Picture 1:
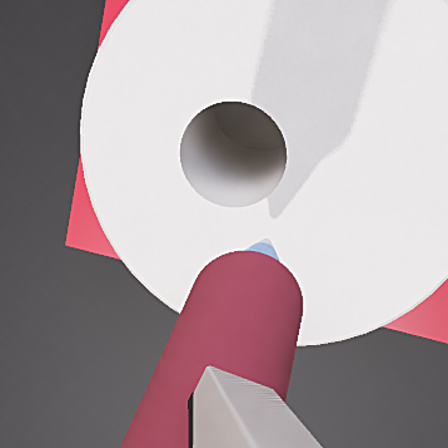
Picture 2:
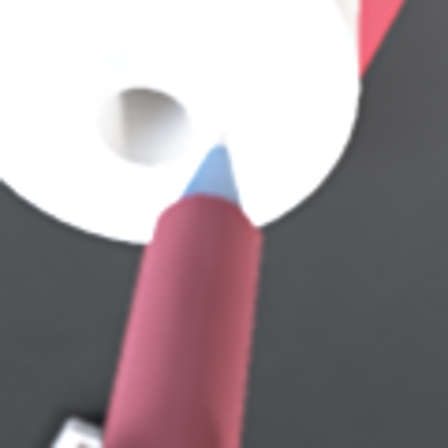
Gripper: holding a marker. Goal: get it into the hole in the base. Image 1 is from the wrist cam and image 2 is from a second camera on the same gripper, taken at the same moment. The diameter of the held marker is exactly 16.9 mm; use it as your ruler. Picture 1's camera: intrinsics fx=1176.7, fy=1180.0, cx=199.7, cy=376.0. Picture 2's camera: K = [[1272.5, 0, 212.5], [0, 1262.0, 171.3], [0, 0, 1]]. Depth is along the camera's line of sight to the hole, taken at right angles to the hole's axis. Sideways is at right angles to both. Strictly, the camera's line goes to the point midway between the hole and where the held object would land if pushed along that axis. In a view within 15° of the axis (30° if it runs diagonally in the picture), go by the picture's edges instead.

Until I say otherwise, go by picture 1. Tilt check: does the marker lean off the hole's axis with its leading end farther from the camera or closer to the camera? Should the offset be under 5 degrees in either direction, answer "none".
none

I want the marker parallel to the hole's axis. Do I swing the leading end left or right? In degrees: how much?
0 degrees

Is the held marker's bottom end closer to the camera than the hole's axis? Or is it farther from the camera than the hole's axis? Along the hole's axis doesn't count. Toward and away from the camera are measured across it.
farther
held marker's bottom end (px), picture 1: [266, 243]
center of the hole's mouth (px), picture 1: [232, 155]
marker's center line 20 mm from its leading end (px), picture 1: [252, 284]
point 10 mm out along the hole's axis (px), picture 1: [225, 171]
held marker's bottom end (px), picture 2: [222, 131]
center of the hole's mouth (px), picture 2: [145, 128]
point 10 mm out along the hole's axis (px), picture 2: [136, 161]
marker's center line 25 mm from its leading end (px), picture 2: [207, 223]
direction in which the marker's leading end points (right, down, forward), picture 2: [0.10, -0.60, 0.79]
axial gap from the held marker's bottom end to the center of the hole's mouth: 5.5 mm
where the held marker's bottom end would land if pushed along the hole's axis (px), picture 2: [225, 112]
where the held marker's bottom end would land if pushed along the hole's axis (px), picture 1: [269, 232]
